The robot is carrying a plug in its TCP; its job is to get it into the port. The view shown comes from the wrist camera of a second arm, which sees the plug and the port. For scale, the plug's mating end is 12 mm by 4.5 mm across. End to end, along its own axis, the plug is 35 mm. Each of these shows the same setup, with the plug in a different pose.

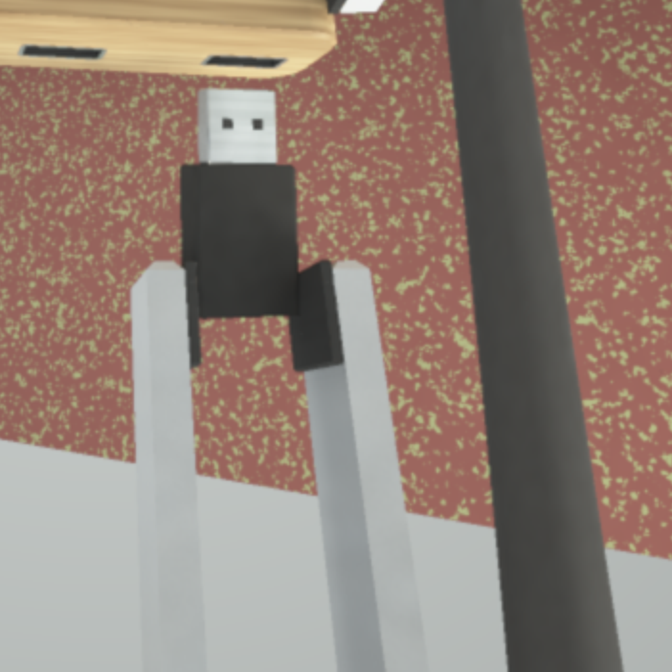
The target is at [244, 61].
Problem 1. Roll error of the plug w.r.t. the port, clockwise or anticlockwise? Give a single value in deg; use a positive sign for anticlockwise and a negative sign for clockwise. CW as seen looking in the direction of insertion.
-4
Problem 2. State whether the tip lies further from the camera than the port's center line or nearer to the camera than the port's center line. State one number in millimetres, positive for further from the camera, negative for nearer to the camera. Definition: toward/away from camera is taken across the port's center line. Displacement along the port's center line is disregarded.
-1.7
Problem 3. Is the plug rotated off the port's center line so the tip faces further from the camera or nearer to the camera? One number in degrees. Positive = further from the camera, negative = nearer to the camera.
-10
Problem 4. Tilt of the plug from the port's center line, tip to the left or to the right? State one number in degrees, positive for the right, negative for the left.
3
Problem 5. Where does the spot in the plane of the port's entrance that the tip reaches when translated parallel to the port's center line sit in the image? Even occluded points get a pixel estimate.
[234, 59]

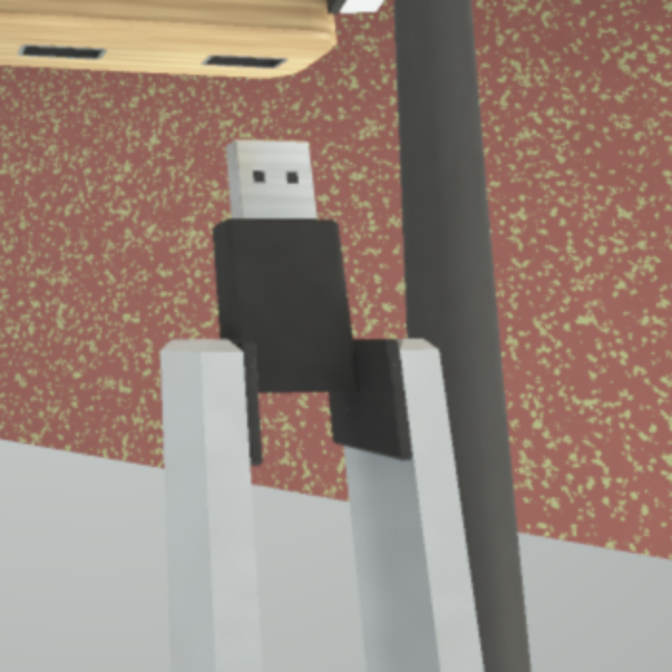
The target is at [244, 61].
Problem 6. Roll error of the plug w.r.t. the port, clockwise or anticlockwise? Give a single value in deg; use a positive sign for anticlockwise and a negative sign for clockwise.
0
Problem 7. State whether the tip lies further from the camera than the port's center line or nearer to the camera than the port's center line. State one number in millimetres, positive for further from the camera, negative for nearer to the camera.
-6.5
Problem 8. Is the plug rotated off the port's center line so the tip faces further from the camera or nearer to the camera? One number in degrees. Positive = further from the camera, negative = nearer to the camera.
2
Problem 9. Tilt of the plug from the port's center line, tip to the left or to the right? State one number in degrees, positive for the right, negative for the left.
-1
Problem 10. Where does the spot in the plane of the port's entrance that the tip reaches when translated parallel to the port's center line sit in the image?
[259, 49]

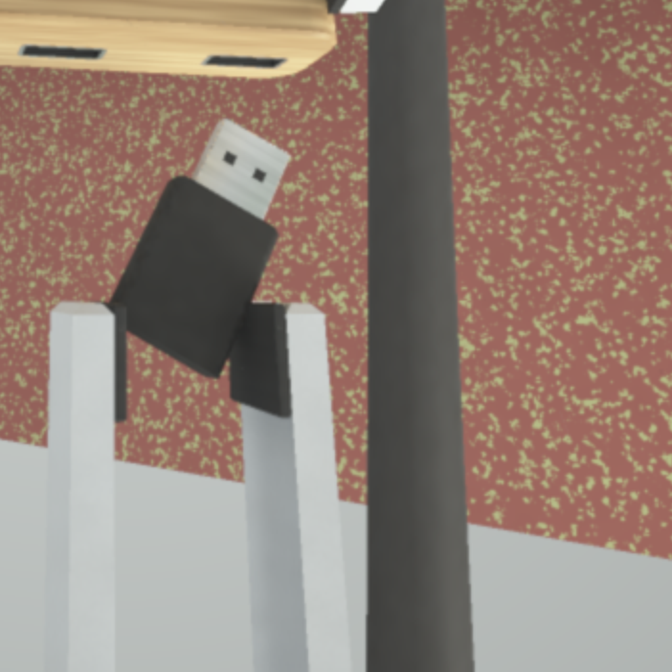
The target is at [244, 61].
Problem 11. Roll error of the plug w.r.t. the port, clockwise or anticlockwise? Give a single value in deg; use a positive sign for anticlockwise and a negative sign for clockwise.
0
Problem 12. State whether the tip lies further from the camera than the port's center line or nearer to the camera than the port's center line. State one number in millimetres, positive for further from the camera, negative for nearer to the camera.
-2.1
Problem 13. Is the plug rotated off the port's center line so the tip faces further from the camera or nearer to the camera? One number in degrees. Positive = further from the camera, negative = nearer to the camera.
11
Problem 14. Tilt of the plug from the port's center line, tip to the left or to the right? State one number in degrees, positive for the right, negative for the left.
26
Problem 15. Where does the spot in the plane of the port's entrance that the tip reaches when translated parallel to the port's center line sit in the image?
[247, 57]

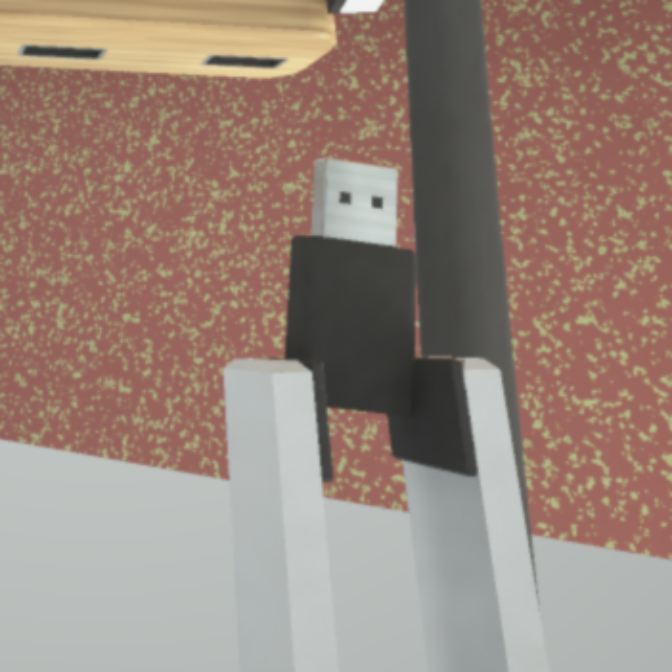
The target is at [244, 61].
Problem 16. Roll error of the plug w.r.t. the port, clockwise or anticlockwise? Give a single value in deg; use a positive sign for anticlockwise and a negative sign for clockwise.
0
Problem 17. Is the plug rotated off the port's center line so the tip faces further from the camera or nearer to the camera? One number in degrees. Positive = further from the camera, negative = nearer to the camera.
-3
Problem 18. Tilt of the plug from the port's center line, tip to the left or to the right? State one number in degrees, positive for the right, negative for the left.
8
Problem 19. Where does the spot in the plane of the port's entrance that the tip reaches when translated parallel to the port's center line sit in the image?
[343, 54]

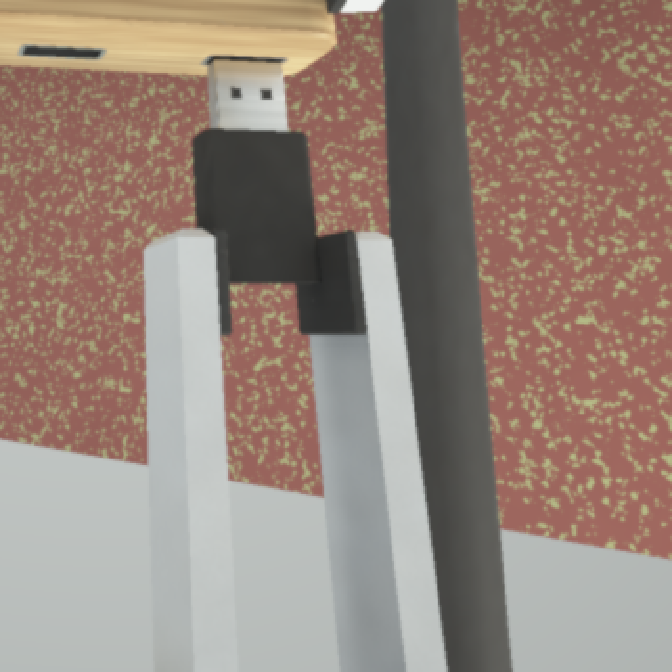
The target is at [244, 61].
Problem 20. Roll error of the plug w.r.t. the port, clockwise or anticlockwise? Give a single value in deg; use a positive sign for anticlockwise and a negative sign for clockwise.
0
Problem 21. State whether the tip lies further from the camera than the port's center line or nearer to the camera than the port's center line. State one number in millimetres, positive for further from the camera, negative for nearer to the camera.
0.0
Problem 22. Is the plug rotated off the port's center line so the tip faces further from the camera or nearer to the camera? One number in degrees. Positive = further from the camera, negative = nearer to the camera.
0
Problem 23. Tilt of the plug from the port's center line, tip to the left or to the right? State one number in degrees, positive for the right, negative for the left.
0
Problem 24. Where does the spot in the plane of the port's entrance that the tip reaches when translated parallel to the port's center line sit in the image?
[244, 61]
